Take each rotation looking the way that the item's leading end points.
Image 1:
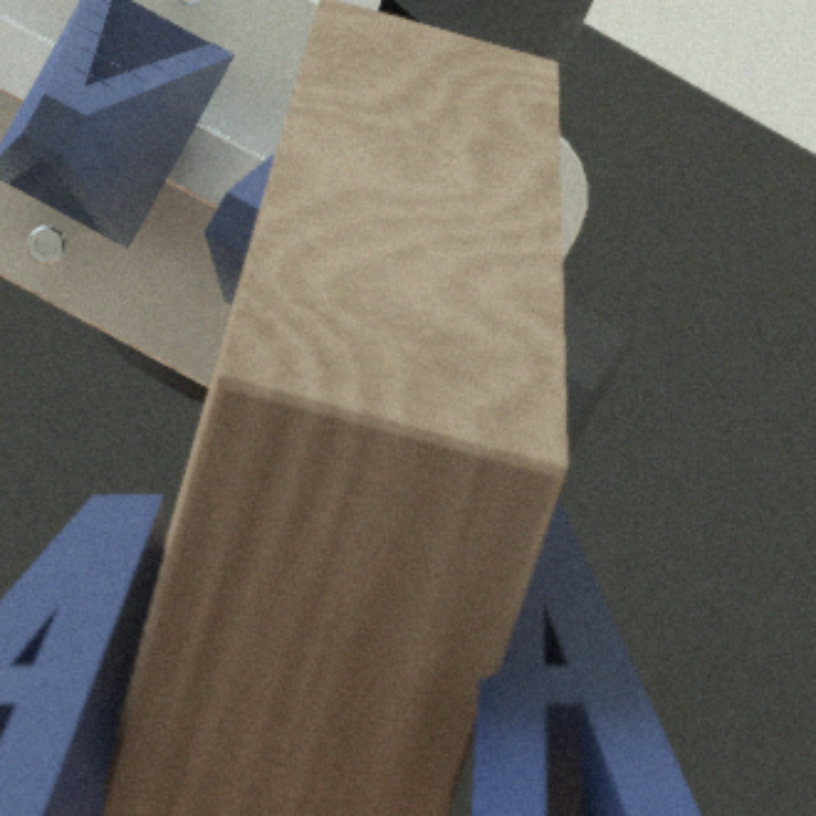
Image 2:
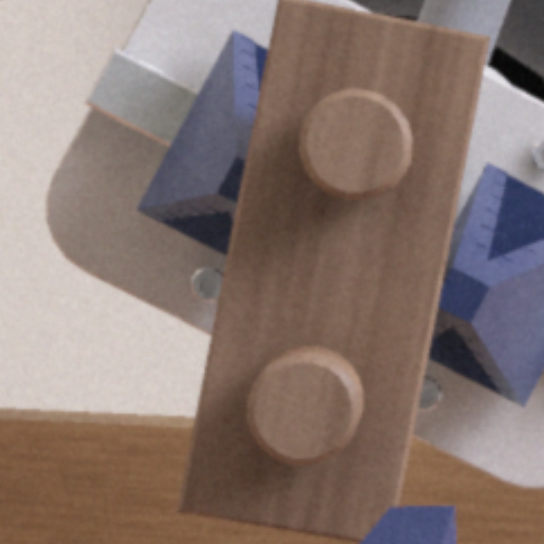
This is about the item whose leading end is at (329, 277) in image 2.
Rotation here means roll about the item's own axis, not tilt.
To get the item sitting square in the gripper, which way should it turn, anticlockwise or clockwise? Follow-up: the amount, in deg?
17 degrees anticlockwise

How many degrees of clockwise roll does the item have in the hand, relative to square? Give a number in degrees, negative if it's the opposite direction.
17
